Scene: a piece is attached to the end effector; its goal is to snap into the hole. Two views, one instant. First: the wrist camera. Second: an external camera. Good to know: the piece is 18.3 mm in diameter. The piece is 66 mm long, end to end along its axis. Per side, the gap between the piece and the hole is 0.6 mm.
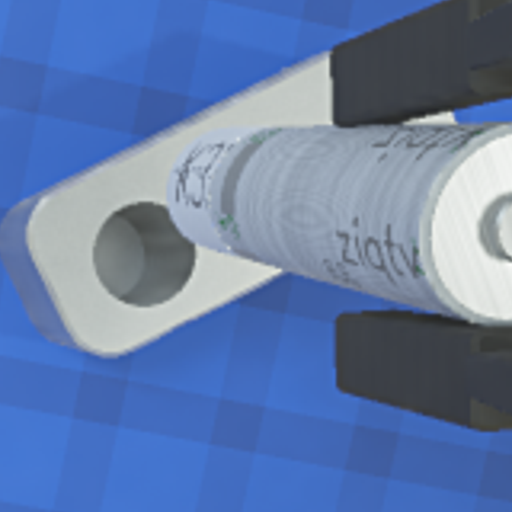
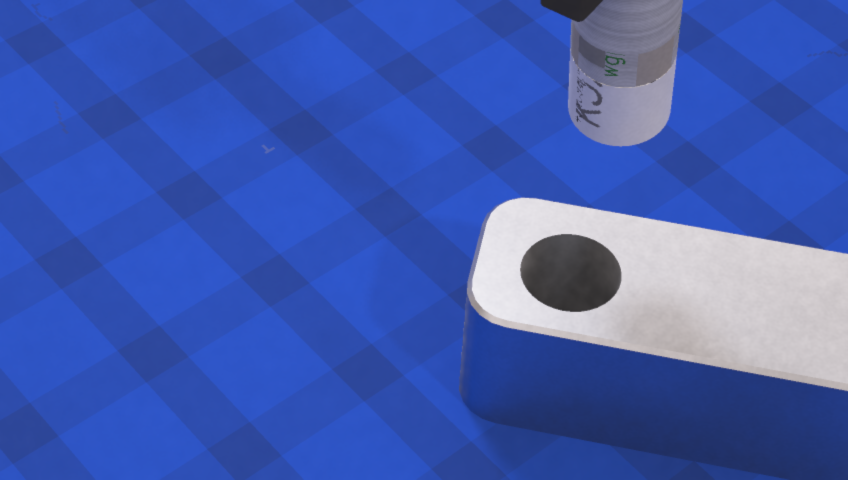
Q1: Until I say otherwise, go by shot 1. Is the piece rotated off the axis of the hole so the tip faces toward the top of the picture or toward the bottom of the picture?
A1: up
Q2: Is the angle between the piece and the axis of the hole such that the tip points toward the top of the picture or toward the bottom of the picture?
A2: up
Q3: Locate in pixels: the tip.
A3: (225, 189)
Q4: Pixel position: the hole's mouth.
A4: (144, 254)
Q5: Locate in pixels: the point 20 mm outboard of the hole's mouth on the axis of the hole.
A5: (183, 252)
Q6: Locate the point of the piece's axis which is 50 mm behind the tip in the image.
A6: (422, 214)
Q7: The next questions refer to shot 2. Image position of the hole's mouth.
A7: (570, 272)
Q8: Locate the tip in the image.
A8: (619, 107)
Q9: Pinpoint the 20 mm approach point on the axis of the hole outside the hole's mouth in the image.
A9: (581, 202)
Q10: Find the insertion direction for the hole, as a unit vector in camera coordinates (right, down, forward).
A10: [-0.03, 0.66, 0.75]
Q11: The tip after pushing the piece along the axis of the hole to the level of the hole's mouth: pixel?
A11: (596, 245)
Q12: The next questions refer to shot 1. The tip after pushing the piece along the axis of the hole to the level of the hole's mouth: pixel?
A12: (144, 206)
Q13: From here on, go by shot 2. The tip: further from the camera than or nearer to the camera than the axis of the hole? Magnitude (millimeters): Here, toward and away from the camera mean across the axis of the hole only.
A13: further, 7.9 mm
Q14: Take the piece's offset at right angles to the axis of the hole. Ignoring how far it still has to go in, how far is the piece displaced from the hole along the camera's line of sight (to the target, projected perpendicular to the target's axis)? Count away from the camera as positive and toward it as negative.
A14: +7.9 mm
